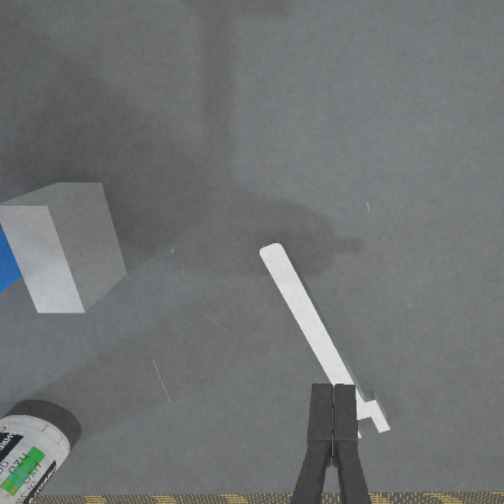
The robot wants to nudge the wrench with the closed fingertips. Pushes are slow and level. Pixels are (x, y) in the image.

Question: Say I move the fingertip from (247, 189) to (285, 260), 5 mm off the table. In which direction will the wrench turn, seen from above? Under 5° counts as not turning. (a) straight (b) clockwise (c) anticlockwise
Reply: a
